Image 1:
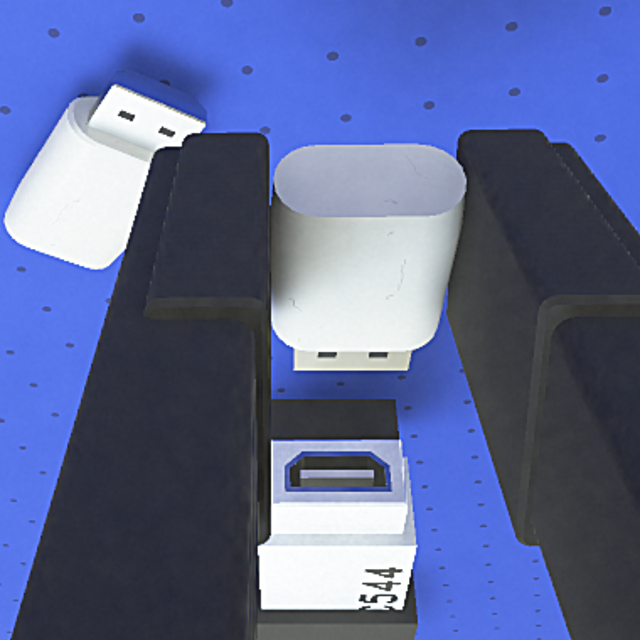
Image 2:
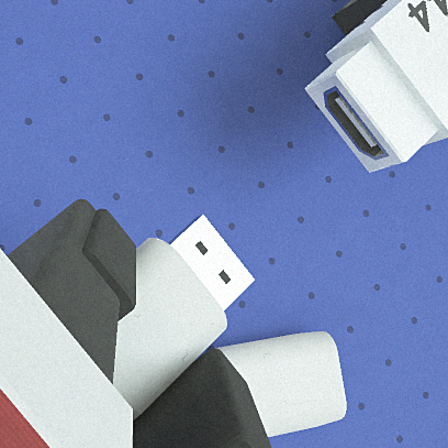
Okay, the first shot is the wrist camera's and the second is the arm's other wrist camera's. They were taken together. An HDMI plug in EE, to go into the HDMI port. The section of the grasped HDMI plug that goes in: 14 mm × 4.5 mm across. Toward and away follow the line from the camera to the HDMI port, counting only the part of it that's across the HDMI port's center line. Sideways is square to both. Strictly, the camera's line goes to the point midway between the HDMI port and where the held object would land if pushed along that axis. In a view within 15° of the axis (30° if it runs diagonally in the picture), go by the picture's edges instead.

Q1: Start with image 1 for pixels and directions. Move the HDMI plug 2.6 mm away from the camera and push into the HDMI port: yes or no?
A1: No. Tilt the HDMI plug's rear end 4° away from the camera, pivoting on its tip. Then make that move, and push it straight in.
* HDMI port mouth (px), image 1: [337, 471]
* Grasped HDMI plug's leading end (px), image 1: [349, 355]
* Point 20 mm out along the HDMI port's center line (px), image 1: [342, 404]
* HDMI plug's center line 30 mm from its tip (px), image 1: [365, 212]
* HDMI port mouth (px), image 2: [352, 125]
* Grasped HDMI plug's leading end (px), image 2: [223, 248]
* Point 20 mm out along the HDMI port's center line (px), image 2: [280, 191]
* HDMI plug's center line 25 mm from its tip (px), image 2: [120, 346]
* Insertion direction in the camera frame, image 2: [0.73, -0.62, 0.29]
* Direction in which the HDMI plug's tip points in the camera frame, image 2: [0.71, -0.61, 0.36]
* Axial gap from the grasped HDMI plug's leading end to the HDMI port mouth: 36.4 mm
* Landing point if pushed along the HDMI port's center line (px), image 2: [360, 121]
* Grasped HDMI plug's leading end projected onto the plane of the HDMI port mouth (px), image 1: [338, 487]
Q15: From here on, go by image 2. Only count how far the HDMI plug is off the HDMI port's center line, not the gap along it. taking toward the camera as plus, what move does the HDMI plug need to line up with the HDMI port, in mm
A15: -2.6 mm
